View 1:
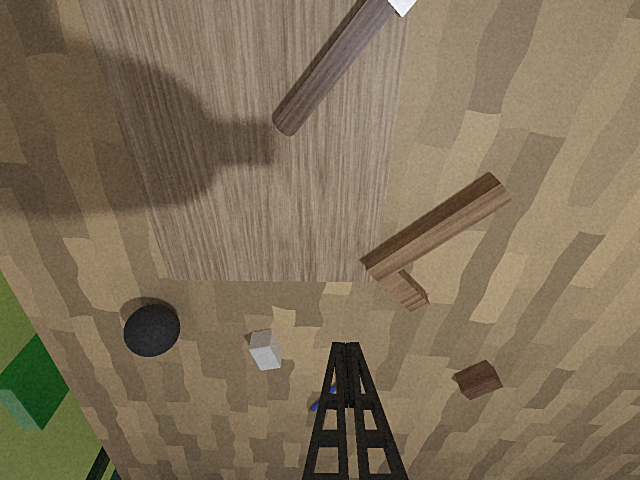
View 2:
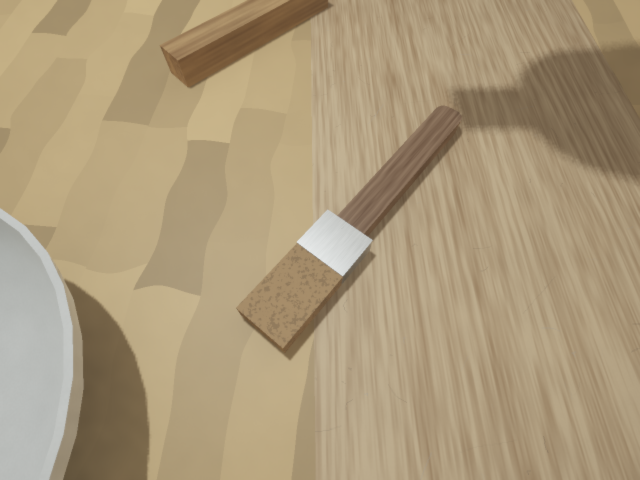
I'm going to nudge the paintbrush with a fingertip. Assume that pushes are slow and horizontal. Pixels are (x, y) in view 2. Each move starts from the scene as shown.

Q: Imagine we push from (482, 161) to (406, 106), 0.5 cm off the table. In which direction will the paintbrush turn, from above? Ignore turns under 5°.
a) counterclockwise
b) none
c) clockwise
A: a

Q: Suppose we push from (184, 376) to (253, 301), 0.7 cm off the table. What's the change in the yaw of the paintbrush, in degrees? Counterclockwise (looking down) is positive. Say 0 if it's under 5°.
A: 0

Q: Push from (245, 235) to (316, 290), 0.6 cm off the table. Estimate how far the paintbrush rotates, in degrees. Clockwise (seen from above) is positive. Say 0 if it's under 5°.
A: -16

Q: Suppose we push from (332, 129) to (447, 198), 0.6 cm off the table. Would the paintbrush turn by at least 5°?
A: Yes.

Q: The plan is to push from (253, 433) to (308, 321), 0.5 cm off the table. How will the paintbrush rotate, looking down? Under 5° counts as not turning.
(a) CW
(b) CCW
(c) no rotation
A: c

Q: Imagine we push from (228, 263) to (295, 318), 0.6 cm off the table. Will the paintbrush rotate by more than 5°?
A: Yes.

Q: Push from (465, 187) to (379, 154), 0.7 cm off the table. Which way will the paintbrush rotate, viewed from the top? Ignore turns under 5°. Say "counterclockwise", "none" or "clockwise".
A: counterclockwise

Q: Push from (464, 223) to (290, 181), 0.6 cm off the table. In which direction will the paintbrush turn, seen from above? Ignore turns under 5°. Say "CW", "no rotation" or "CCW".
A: CCW

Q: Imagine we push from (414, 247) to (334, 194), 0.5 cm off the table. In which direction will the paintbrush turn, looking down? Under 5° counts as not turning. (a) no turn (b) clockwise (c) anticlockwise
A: c
